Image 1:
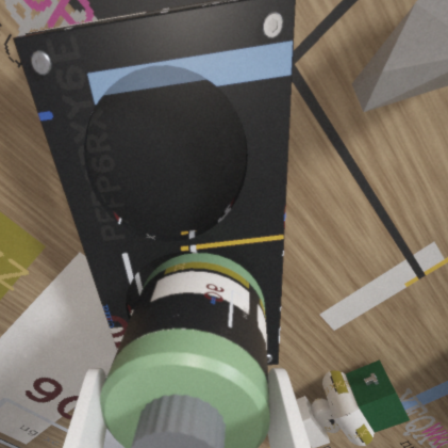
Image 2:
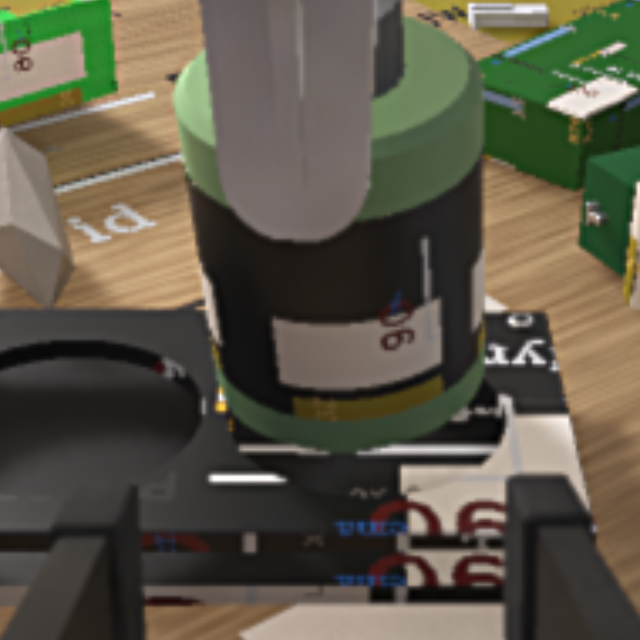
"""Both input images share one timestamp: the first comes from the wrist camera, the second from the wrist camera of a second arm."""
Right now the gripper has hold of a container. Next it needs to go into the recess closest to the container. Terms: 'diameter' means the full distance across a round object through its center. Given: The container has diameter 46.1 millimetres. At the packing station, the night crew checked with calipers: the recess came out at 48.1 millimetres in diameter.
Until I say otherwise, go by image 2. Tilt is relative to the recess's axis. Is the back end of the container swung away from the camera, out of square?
No
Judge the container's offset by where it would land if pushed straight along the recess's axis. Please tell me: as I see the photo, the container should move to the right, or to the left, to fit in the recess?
To the right
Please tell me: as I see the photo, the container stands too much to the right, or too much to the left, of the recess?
Too much to the left
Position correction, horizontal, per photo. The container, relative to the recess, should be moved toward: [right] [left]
Right
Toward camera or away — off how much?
5.4 mm away from the camera.
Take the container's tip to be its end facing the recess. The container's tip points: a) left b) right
b
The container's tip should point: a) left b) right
a
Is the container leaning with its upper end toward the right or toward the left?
Its upper end is leaning toward the left.
